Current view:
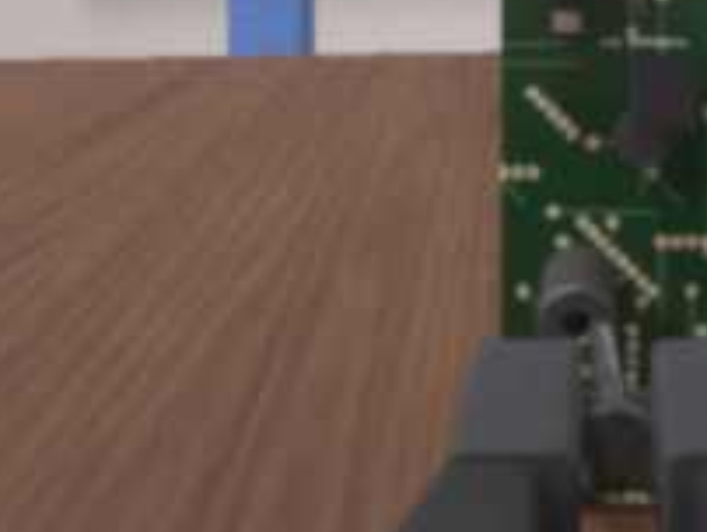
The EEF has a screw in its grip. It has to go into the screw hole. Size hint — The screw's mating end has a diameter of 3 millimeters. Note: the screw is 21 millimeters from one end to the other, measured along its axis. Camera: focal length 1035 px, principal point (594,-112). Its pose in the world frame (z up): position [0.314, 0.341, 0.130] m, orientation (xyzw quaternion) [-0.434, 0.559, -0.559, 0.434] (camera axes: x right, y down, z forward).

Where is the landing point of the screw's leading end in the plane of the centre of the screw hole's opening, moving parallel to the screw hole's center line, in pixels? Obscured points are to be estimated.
(602,323)
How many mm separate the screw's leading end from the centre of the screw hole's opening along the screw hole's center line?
3.0 mm
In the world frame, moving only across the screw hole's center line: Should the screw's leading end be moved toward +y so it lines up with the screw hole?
Yes
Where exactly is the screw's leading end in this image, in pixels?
(602,334)
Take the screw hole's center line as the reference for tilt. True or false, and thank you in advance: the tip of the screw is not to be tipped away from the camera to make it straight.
False
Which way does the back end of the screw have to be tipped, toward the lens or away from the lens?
Toward the lens
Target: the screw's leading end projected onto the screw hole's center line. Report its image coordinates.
(576,337)
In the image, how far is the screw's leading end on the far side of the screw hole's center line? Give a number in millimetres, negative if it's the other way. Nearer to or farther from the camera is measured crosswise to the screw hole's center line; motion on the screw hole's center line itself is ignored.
-0.4
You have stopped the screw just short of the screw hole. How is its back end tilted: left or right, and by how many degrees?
Right, 4°
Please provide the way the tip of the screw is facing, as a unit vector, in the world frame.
[0.98, -0.19, 0.09]
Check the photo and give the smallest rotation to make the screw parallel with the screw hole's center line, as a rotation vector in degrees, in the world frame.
[1, 5, -4]
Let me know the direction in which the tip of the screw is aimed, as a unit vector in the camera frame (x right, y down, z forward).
[-0.06, -0.09, 0.99]
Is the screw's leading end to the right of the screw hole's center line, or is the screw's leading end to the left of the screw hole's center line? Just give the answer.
Right
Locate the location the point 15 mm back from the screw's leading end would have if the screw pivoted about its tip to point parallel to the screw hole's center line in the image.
(603,397)
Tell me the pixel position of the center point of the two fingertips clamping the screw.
(616,414)
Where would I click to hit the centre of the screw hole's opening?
(577,326)
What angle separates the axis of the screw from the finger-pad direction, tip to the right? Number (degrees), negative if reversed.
-4
